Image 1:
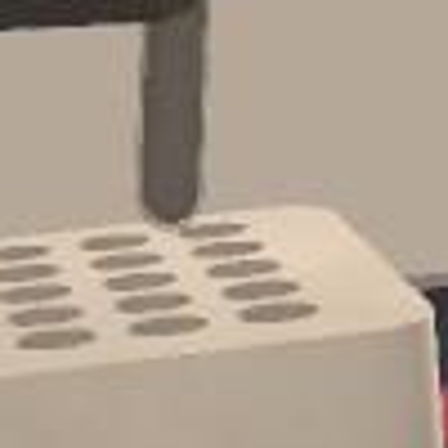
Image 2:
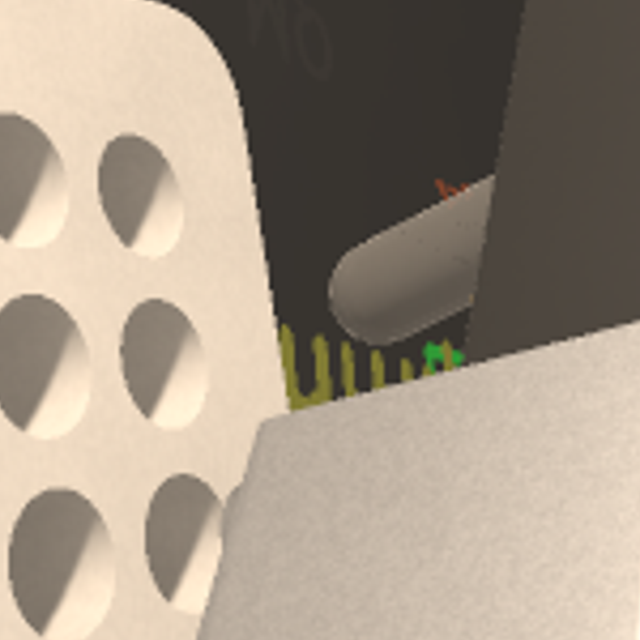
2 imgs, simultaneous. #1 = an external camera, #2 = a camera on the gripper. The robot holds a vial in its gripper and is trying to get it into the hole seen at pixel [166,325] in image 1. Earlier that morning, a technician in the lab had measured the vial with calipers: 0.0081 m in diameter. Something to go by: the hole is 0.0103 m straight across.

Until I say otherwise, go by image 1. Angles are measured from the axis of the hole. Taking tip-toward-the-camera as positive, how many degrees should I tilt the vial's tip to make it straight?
-4 degrees
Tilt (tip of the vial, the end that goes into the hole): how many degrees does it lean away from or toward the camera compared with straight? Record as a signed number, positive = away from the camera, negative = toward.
-4°
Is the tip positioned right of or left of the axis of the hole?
right
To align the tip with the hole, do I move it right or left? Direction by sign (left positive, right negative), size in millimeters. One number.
1
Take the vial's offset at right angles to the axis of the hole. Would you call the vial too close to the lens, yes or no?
Yes
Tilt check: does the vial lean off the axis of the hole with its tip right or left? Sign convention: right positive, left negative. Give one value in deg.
-8
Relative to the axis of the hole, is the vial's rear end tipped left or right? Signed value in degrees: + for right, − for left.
8
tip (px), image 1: (168, 229)
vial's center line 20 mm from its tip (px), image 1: (174, 59)
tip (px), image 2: (342, 311)
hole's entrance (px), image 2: (165, 363)
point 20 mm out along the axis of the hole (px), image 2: (383, 294)
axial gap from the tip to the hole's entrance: 13 mm
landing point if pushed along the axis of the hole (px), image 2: (208, 353)
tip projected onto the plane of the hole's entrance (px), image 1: (178, 335)
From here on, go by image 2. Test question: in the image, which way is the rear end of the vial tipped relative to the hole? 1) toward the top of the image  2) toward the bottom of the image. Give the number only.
1
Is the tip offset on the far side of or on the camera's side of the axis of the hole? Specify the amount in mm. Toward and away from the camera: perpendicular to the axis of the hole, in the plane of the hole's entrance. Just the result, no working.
far side, 6 mm
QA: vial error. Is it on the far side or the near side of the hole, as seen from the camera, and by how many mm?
Far side, 6 mm
